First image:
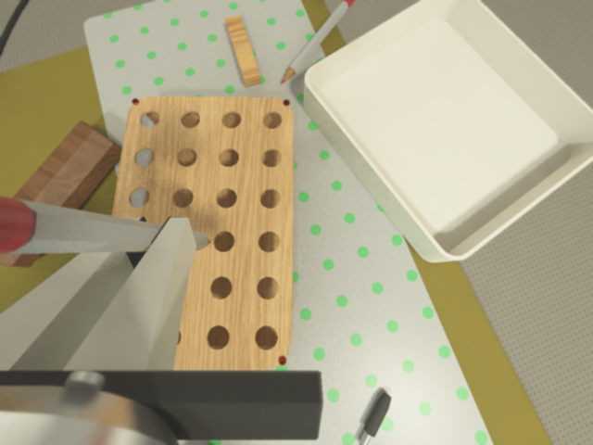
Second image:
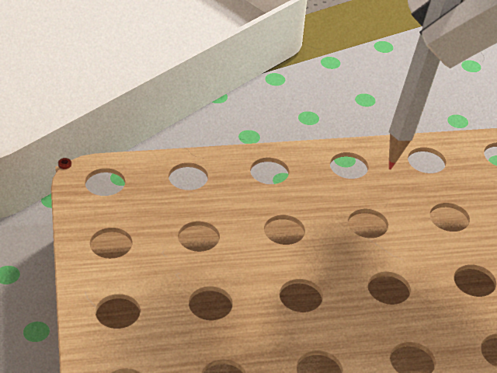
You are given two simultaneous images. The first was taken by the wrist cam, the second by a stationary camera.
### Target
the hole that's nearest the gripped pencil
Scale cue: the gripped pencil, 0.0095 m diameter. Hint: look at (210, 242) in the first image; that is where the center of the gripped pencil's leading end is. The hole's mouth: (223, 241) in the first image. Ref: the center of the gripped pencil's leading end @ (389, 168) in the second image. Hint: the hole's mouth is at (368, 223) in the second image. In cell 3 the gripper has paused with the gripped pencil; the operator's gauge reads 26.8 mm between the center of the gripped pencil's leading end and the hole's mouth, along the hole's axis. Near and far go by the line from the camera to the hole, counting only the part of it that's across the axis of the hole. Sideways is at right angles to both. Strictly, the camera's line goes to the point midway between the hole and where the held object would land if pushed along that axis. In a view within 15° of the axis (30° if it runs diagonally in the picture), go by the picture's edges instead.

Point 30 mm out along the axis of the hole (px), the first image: (209, 234)
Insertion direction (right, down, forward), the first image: [0.00, 0.20, 0.98]
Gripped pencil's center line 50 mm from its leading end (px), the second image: (429, 50)
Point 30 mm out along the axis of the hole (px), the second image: (379, 161)
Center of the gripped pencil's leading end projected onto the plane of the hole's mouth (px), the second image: (378, 223)
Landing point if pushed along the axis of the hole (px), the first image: (222, 247)

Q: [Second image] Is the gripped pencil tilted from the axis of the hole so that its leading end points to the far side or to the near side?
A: Near side

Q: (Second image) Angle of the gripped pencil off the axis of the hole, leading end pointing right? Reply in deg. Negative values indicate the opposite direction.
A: -5

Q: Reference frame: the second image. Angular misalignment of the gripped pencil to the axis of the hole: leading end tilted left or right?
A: Left

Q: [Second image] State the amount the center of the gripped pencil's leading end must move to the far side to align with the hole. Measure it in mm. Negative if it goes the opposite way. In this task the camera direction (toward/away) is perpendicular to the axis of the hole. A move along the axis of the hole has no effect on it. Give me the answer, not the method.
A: -1.0

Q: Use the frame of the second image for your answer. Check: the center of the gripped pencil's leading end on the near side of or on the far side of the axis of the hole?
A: Far side

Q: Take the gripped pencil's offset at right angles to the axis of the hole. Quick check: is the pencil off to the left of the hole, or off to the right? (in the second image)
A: It's off to the right.

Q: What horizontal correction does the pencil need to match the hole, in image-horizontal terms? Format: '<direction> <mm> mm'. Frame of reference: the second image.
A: left 3.8 mm

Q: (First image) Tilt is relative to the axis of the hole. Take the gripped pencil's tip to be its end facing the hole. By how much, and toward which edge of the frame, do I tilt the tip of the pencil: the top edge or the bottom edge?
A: 5° toward the bottom edge

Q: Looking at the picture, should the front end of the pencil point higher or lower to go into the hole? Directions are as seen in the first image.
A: lower
